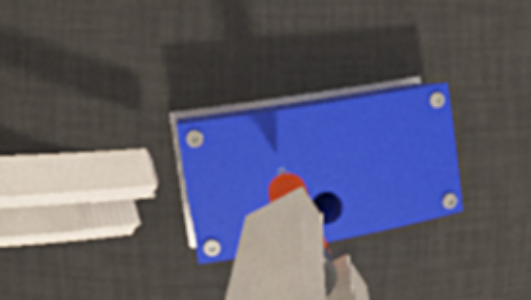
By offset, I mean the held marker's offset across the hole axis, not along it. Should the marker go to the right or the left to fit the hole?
It should go to the right.
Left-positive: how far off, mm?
17.3 mm
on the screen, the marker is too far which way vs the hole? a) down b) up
b
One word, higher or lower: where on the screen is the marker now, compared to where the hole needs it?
higher
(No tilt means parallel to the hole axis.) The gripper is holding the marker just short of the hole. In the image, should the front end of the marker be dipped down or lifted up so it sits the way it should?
down
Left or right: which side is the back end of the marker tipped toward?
Left
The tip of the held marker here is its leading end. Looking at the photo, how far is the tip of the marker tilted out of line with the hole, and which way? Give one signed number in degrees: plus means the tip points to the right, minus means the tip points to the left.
6°
